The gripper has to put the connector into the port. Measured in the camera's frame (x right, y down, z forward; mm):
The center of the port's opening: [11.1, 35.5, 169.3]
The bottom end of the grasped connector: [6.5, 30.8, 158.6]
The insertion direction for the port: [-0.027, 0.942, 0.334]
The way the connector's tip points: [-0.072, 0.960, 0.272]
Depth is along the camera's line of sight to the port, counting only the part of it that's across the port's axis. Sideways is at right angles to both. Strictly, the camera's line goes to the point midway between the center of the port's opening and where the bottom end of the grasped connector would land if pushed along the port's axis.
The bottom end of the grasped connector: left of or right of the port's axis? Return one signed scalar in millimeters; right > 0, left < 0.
-4.1
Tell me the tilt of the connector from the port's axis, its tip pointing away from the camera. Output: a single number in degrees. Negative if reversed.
-4
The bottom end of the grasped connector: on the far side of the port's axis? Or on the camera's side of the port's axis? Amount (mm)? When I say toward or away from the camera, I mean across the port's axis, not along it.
8.8 mm to the camera's side
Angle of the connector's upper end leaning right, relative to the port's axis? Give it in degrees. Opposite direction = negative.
+2
